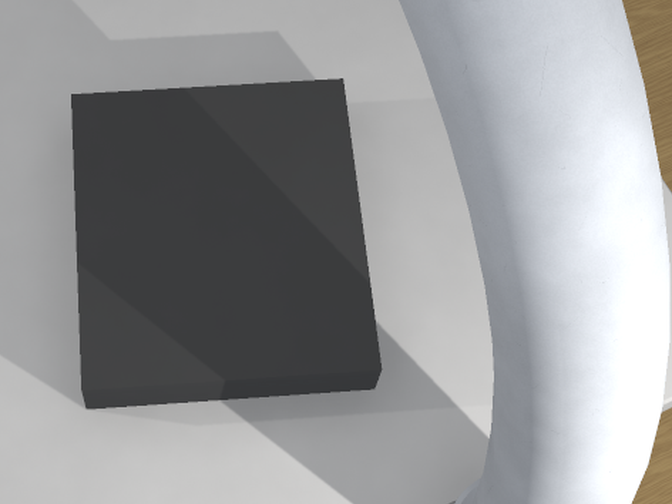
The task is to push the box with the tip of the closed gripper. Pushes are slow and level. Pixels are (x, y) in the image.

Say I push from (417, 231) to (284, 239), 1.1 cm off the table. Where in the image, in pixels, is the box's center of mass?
(219, 238)

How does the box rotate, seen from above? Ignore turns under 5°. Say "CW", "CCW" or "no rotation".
no rotation
